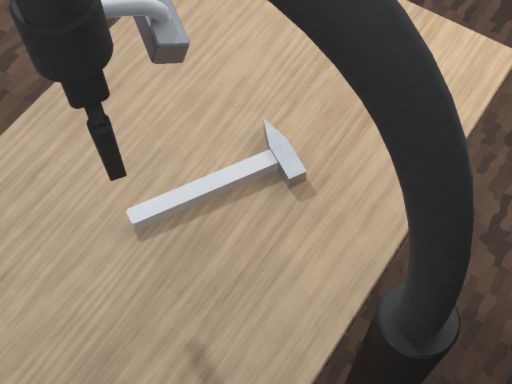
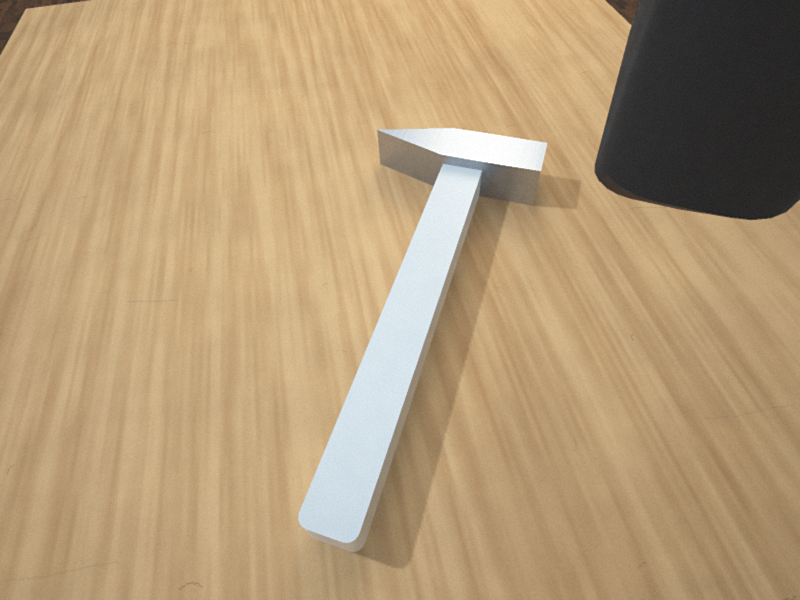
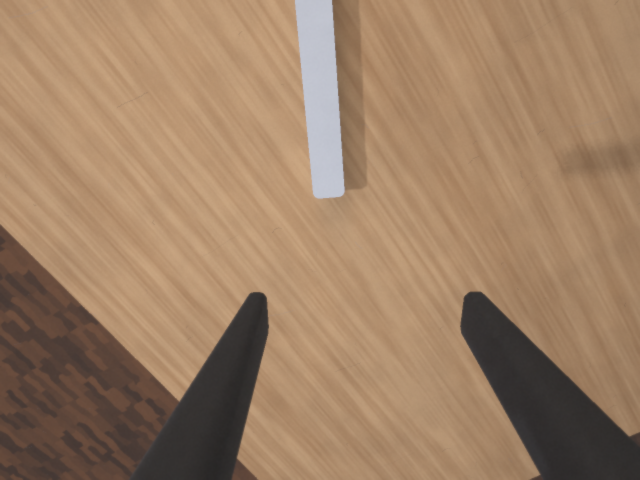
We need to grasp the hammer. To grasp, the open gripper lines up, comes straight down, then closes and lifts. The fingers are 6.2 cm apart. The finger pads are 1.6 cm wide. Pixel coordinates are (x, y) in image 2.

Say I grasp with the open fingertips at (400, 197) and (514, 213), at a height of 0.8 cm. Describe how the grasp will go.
It's held firmly, and lifts cleanly.
